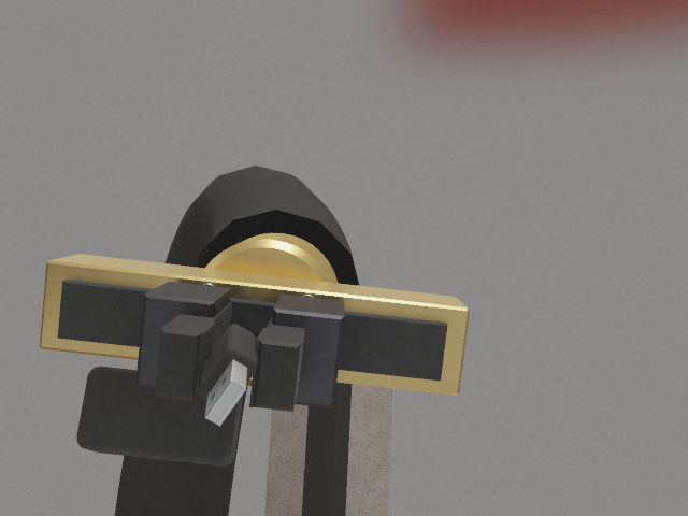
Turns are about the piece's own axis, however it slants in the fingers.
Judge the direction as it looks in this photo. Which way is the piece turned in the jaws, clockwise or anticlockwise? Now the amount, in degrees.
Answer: Clockwise, 28 degrees

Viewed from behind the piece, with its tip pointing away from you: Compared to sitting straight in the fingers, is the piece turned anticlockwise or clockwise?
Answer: Anticlockwise
